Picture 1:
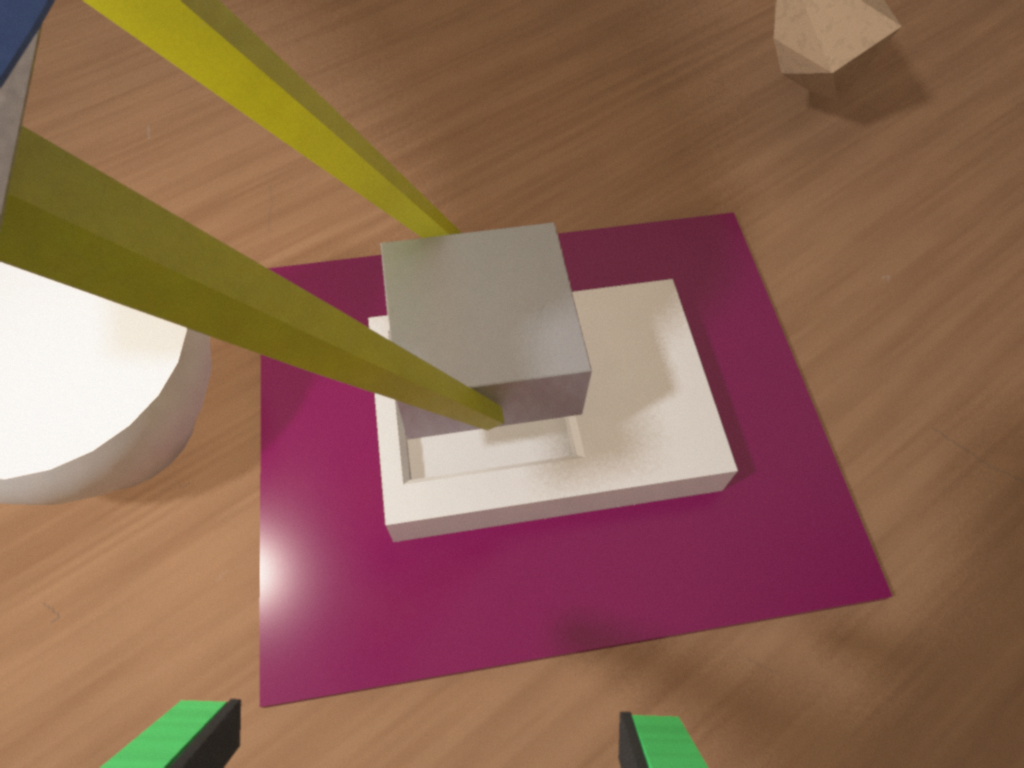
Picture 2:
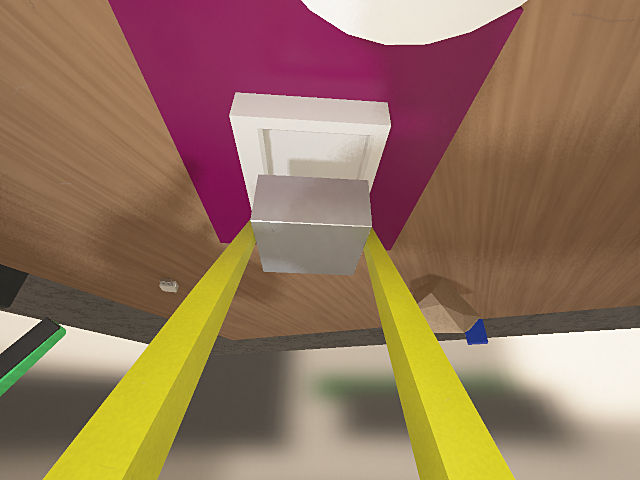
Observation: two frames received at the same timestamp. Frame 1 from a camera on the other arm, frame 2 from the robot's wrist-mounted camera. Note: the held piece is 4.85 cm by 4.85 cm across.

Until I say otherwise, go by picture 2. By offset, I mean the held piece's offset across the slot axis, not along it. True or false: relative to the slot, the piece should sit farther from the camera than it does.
False
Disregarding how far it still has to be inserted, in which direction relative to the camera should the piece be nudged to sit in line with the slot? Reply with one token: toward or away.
toward
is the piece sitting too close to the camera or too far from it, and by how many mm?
too far from the camera, 0.8 mm
